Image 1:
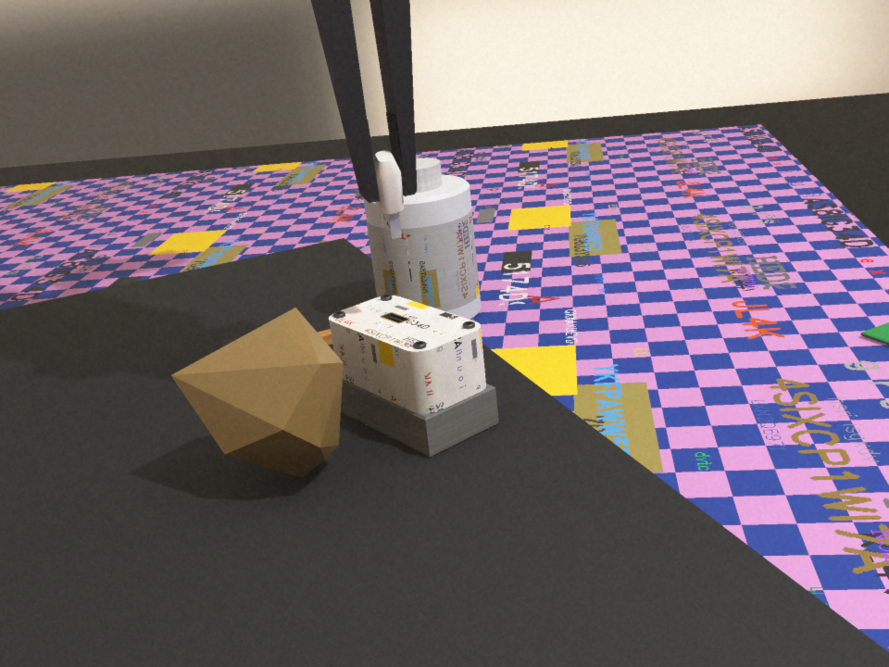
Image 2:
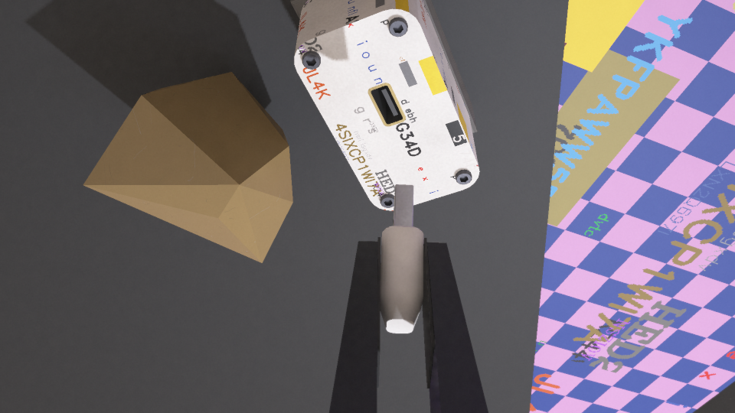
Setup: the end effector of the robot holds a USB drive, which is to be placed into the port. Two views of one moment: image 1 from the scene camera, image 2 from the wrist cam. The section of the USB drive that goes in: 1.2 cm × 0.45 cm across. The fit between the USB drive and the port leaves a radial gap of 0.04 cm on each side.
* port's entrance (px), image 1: [394, 317]
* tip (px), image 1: [392, 231]
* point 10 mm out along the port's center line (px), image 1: [391, 295]
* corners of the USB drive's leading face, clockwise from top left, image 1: [383, 224], [394, 222], [401, 237], [391, 239]
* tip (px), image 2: [403, 196]
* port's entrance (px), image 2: [387, 105]
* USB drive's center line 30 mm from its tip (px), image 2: [400, 308]
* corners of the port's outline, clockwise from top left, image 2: [369, 90], [387, 84], [403, 119], [386, 124]
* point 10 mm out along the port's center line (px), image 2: [387, 125]
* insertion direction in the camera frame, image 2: [0.00, -0.67, 0.74]
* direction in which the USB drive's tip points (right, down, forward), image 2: [0.05, -0.85, 0.52]
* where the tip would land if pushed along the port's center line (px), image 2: [398, 110]
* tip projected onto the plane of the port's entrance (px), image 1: [403, 317]

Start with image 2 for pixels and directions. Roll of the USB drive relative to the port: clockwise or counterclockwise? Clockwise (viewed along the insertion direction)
clockwise

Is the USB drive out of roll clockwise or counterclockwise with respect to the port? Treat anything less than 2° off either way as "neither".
clockwise

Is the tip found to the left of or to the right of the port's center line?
right

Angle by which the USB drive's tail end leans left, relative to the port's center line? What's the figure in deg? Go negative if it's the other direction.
+4

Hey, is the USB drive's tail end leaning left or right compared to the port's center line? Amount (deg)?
left, 4°

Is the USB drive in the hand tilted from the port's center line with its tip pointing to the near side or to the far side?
near side

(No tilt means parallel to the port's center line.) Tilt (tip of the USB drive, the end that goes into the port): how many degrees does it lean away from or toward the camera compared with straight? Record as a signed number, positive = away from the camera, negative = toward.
-17°

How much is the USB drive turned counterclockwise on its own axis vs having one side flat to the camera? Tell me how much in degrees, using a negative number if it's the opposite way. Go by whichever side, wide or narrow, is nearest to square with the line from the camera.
-2

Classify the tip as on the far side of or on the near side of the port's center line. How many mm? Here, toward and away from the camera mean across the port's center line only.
far side, 2 mm

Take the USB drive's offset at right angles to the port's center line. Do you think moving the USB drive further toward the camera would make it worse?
No
